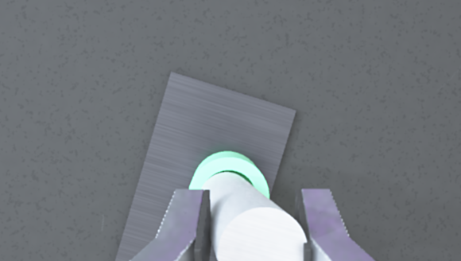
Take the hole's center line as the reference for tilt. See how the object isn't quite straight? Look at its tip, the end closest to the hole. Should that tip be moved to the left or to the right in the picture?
Right
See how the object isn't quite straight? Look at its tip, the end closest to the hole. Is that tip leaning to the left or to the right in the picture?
Left
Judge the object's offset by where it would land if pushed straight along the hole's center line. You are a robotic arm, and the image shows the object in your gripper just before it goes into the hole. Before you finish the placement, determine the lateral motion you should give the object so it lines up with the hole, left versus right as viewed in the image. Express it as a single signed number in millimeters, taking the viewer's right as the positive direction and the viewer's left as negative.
+1.3 mm
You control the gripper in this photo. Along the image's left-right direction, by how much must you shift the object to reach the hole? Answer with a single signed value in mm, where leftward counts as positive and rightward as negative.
-1.3 mm
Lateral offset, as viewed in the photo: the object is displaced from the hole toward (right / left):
Left
